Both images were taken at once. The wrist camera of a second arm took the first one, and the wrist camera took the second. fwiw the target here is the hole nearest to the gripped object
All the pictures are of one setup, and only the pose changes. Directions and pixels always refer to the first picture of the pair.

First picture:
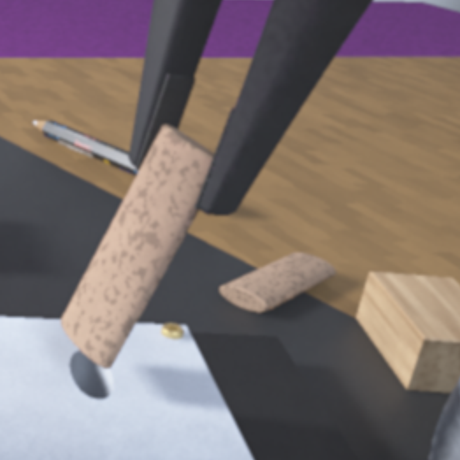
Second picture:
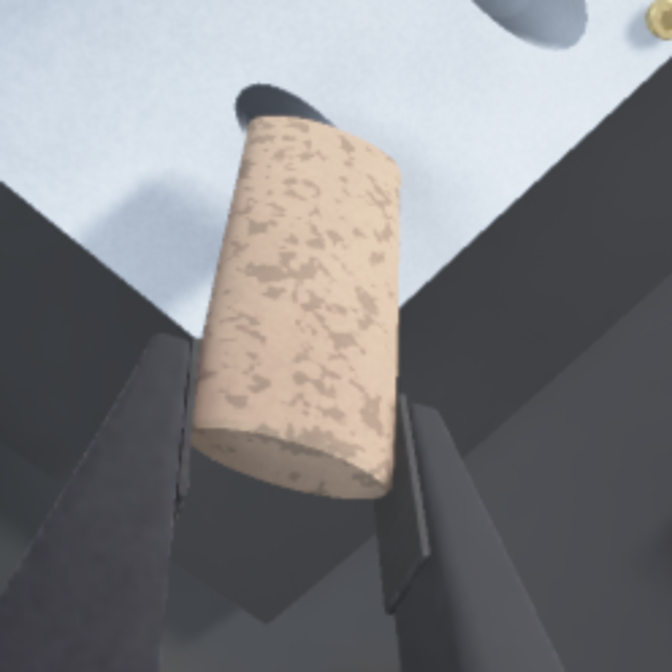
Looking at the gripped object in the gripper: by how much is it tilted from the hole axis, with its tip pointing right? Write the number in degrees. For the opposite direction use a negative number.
-19
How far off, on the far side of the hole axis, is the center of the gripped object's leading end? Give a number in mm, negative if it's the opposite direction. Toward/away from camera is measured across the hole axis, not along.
-1

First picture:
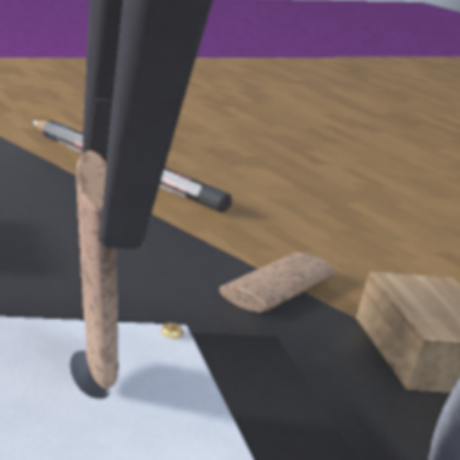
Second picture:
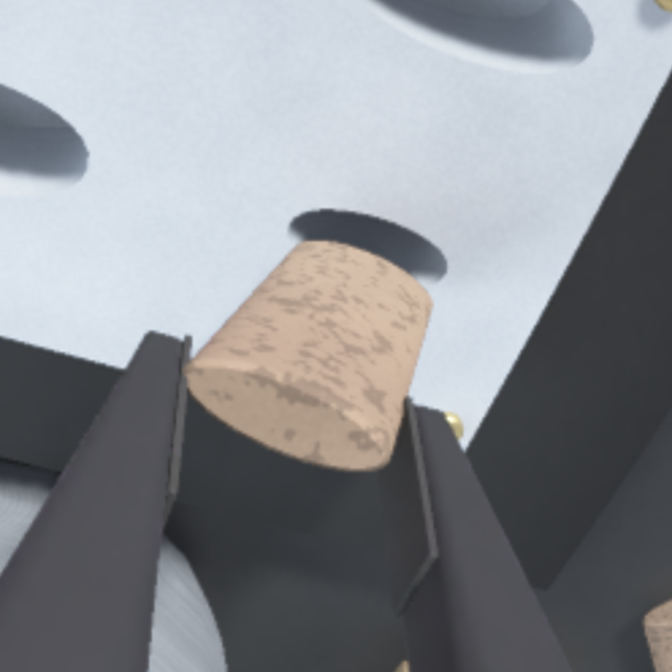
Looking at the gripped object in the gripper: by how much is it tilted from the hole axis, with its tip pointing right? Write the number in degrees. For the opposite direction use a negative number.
8
